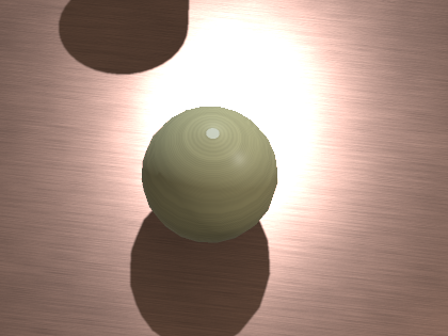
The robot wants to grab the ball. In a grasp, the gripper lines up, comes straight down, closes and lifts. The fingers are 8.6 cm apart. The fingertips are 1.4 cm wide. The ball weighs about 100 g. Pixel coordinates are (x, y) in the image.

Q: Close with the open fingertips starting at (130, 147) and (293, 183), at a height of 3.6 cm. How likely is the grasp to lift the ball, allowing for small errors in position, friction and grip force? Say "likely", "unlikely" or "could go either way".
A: likely
